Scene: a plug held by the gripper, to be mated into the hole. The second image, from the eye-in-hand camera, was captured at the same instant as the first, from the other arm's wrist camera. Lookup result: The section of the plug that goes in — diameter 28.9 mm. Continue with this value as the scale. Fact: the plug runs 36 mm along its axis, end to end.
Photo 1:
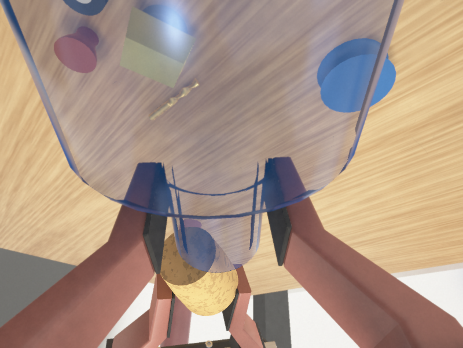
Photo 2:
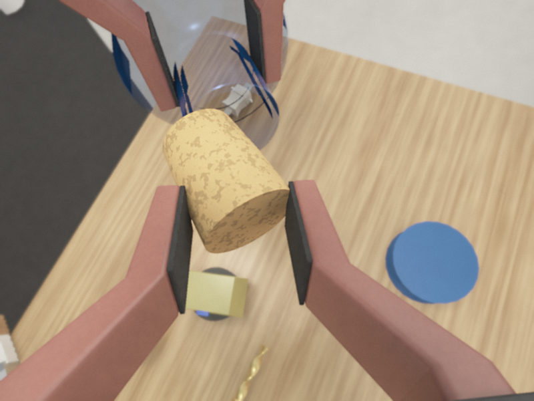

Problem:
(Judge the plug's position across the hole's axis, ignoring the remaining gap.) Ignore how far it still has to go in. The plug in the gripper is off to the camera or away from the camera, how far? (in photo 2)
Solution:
To the camera, 4.4 mm.
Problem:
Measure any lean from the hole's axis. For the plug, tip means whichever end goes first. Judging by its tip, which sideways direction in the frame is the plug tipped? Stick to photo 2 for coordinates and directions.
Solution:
Left
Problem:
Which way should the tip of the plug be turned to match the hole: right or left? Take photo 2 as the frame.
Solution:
Right
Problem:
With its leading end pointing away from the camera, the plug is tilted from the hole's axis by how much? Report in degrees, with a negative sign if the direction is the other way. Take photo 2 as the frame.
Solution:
-12
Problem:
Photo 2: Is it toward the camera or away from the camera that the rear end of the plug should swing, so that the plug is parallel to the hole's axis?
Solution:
toward
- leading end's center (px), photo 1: (186, 254)
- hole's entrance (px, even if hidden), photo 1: (218, 235)
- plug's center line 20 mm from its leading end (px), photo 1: (199, 271)
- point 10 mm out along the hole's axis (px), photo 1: (218, 251)
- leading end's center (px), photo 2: (198, 138)
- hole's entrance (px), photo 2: (234, 126)
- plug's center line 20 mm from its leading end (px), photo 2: (226, 182)
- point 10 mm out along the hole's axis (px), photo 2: (241, 144)
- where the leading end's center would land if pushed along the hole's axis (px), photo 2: (196, 128)
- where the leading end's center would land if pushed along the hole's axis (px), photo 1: (184, 244)
